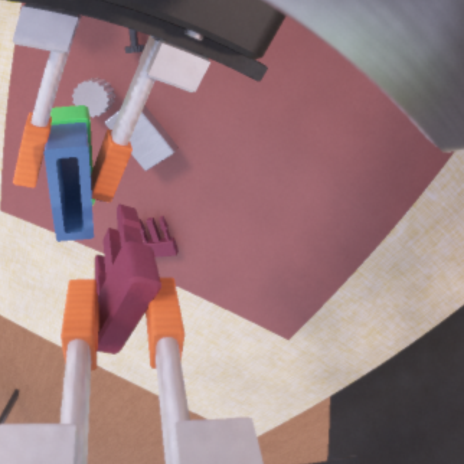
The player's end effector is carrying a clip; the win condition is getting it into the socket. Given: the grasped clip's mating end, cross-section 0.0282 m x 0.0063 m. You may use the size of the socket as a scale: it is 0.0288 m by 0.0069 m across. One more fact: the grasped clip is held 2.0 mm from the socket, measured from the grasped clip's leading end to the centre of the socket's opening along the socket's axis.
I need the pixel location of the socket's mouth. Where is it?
[70, 197]

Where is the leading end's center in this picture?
[114, 235]

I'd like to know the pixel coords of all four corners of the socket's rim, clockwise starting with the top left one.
[55, 158], [78, 156], [84, 231], [64, 233]

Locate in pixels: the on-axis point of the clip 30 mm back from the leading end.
[121, 296]

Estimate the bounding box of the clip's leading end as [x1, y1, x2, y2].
[93, 203, 136, 263]

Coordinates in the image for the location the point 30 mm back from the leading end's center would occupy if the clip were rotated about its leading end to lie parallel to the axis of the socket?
[123, 294]

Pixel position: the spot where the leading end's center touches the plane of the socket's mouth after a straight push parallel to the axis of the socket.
[113, 231]

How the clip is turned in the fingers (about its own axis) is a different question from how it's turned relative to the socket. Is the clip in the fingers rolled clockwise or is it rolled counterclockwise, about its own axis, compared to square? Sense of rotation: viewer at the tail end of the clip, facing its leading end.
clockwise

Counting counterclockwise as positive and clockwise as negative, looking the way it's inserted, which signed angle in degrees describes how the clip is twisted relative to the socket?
-22°

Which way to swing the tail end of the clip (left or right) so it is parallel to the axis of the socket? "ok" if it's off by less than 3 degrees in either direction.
ok

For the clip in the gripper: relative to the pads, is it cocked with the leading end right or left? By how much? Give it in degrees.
left, 4 degrees

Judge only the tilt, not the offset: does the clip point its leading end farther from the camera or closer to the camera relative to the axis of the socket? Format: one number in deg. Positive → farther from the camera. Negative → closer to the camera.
-1

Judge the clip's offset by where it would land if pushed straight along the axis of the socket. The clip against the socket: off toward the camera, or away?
away

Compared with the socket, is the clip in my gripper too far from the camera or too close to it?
It's too far from the camera.
